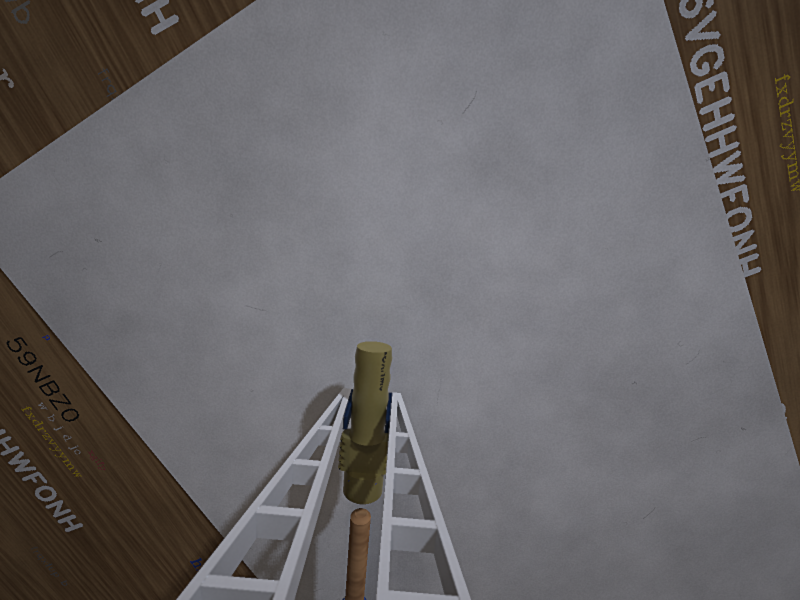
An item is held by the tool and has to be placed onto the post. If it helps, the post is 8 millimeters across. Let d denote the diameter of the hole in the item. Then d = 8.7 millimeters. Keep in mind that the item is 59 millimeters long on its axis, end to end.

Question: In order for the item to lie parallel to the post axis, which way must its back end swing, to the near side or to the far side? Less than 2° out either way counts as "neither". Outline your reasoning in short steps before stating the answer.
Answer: If it were straight, the item would be seen about 47° from end-on
It's seen about 51° from end-on
Its back end leans 51 - 47 = 4° to the far side, so its leading end points to the near side
Answer: Near side
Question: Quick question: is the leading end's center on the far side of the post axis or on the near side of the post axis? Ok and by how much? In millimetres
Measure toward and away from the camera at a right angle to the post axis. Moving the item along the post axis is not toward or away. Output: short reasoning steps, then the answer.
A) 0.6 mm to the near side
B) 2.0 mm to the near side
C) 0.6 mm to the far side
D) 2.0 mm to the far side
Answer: Leading end at (362, 490), post at (360, 513)
Gap along the axis ≈ 9.0 mm
Pushed straight on, it lands at (361, 508)
Its miss has a component of 4.2 px to the far side
Scale that way ≈ 2.09 px/mm
Offset = 4.2 / 2.09 = 2.0 mm
Answer: D
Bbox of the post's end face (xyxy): [354, 508, 366, 518]
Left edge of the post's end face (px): (354, 512)
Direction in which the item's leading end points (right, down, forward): [-0.09, 0.98, 0.20]
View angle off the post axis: 44°
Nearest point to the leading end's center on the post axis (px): (362, 494)
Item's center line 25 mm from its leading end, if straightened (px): (366, 435)
